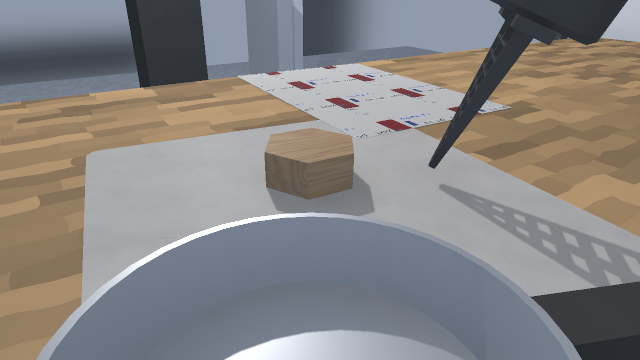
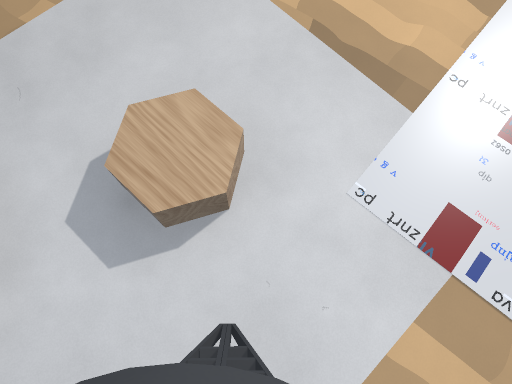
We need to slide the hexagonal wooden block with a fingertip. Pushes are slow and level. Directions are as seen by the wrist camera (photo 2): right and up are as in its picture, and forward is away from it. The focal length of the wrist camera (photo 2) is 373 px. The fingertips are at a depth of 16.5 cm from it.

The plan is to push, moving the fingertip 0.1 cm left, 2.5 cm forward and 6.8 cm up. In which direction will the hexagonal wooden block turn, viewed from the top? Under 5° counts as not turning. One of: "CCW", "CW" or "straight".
CCW

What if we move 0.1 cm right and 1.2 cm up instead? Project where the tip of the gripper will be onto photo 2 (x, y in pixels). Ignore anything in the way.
(230, 301)

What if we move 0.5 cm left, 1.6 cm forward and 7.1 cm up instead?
(218, 170)

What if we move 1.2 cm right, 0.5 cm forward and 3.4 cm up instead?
(253, 249)
